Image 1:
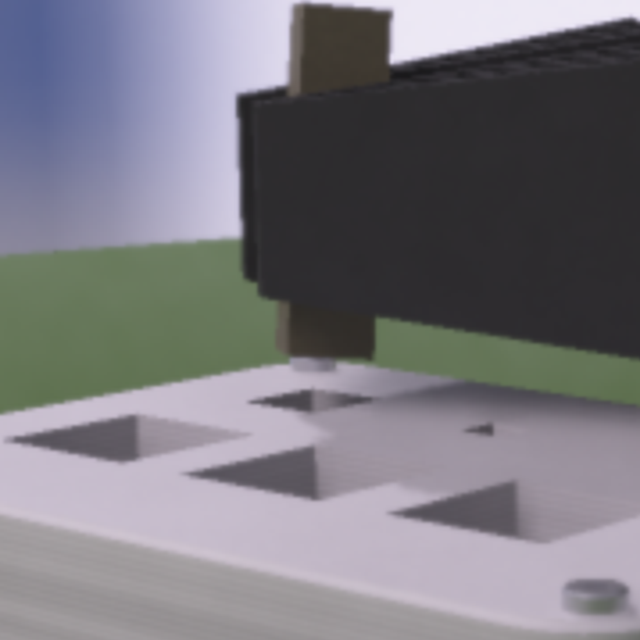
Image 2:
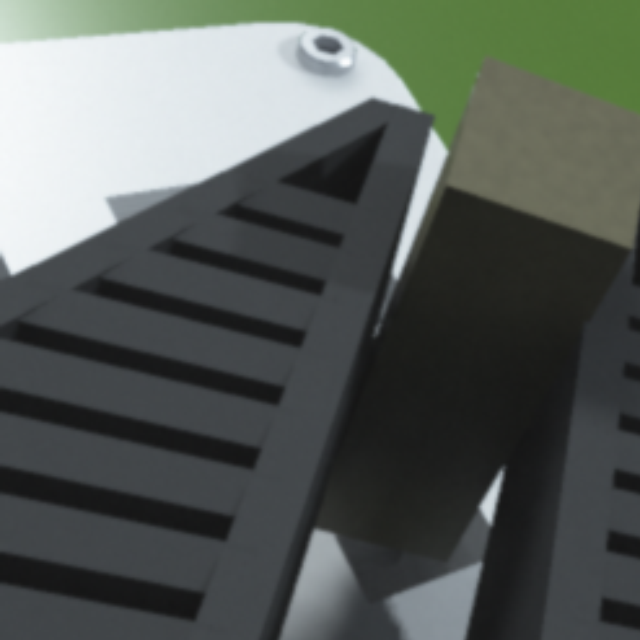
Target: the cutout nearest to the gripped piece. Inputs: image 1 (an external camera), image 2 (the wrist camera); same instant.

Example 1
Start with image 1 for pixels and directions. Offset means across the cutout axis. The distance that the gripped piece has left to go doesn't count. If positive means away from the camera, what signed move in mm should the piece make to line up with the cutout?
+1.2 mm

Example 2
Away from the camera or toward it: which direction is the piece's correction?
Away from the camera.

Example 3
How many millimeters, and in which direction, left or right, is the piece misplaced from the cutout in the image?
1.2 mm, right

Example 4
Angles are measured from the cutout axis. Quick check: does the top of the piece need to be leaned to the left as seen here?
Yes.

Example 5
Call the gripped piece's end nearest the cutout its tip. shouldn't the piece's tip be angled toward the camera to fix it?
no

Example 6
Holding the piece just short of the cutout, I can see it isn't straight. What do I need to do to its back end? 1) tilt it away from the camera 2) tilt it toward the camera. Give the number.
2
